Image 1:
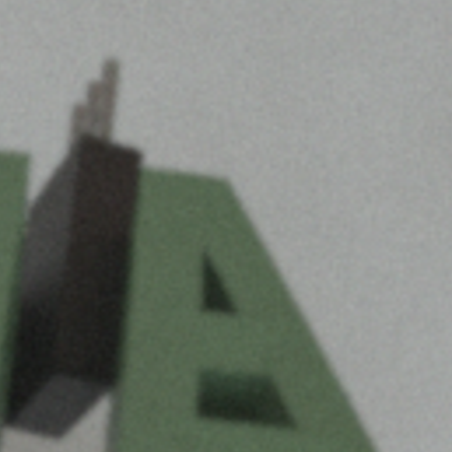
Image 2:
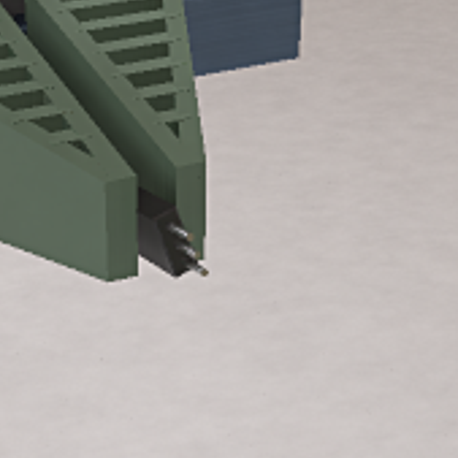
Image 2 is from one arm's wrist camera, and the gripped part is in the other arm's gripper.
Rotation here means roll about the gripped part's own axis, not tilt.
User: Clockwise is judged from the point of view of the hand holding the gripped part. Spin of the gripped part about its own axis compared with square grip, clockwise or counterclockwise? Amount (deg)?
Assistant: Clockwise, 17°
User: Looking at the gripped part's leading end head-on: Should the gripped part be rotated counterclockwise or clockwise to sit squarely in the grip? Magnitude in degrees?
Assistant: Clockwise, 17°
